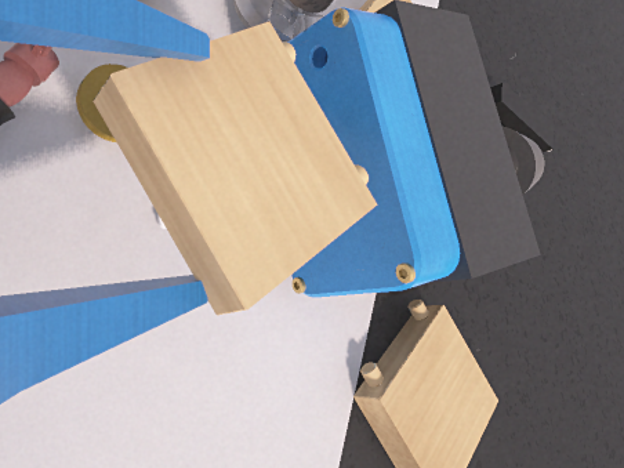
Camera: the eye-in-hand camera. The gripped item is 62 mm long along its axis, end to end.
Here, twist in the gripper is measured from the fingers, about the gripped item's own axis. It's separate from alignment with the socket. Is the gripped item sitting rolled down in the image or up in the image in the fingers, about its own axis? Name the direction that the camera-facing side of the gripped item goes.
Up
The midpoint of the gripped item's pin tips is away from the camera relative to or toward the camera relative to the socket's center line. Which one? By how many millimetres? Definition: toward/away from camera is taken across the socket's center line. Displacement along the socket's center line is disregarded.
Toward, 14.5 mm
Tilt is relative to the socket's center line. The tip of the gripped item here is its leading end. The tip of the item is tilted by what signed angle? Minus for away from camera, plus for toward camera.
-6°
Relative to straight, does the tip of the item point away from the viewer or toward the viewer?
away
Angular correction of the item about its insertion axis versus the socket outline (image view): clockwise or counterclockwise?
clockwise
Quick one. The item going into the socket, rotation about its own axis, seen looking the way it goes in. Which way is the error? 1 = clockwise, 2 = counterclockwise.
2
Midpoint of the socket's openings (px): (332, 114)
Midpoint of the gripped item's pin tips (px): (323, 113)
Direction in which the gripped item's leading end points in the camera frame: [0.70, -0.39, 0.60]
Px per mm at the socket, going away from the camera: 2.1
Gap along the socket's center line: 19.2 mm
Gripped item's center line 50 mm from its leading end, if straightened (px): (182, 113)
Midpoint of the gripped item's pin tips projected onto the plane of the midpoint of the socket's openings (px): (364, 113)
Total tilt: 20°
